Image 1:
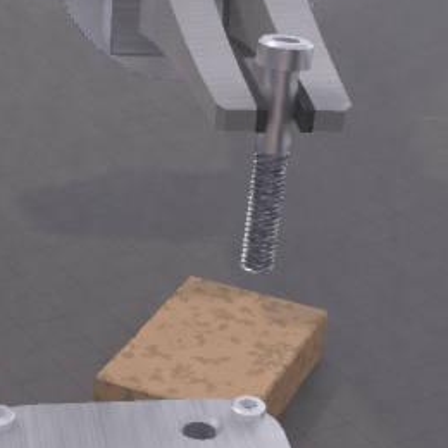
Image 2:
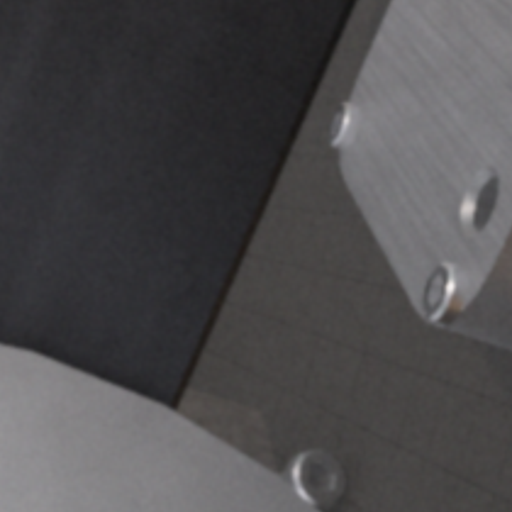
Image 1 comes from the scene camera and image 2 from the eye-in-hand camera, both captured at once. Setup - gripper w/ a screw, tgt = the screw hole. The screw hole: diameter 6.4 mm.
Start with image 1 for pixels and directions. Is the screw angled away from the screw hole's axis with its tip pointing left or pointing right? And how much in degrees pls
2 degrees left
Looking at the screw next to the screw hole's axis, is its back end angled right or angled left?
Right
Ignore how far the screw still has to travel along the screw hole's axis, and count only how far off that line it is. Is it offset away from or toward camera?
Away
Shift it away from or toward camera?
Toward
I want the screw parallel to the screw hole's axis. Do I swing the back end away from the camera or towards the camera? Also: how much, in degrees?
8 degrees towards
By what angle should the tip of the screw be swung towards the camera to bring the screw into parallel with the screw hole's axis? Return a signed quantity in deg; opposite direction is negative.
-8
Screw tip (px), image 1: (256, 268)
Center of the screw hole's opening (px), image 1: (199, 427)
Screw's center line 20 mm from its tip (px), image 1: (271, 158)
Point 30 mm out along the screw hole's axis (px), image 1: (212, 283)
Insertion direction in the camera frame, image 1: [-0.07, 0.86, 0.50]
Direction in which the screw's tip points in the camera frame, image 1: [-0.10, 0.92, 0.37]
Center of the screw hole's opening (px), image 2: (479, 201)
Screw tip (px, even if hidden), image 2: (186, 193)
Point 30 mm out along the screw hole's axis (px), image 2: (222, 116)
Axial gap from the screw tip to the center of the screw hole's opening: 31 mm
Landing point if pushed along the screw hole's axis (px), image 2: (455, 281)
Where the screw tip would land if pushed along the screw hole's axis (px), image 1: (241, 416)
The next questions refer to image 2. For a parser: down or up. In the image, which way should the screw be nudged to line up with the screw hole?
up
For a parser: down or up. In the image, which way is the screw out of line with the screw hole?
down
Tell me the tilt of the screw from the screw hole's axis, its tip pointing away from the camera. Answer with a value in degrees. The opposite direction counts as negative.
6
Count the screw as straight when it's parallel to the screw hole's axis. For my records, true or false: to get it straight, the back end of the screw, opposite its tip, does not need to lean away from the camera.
False
